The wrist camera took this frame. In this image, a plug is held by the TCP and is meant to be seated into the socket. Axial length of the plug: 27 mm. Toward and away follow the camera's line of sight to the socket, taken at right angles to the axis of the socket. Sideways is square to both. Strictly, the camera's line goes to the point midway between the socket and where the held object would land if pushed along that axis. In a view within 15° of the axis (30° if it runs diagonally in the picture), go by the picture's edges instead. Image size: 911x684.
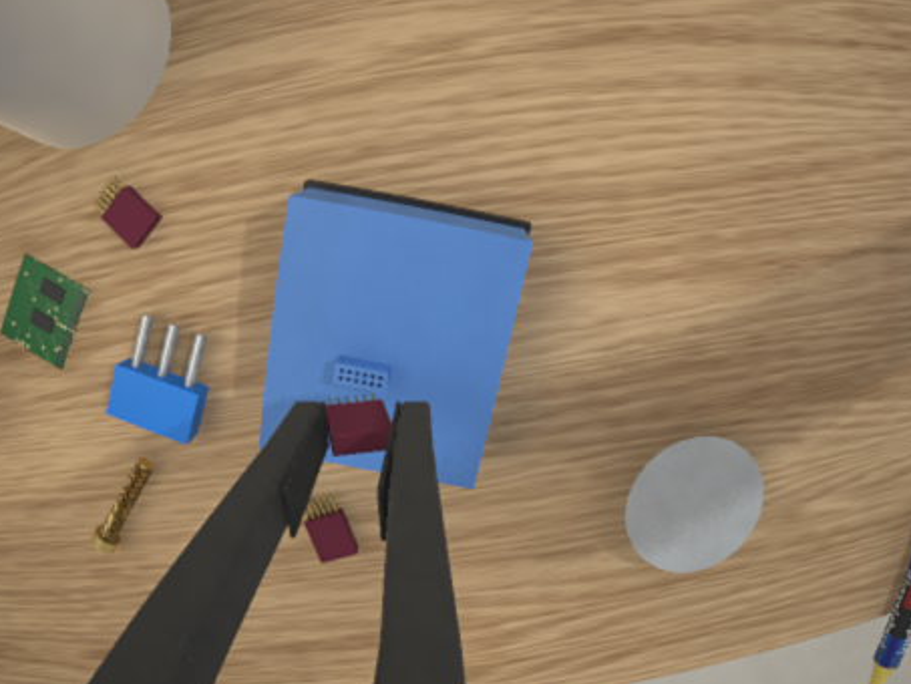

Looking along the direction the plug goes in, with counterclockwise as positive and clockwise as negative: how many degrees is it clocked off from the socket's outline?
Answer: 12°

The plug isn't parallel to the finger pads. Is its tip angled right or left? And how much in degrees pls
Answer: 16° left

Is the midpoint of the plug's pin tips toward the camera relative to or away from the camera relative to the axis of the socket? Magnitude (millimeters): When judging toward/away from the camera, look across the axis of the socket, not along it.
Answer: 1 mm toward
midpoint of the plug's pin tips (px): (351, 400)
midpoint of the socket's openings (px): (360, 378)
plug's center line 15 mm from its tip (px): (357, 422)
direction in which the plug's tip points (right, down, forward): [-0.27, -0.37, 0.89]
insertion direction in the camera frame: [-0.01, -0.34, 0.94]
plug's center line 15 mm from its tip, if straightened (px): (343, 421)
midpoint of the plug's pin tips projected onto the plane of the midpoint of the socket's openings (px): (361, 375)
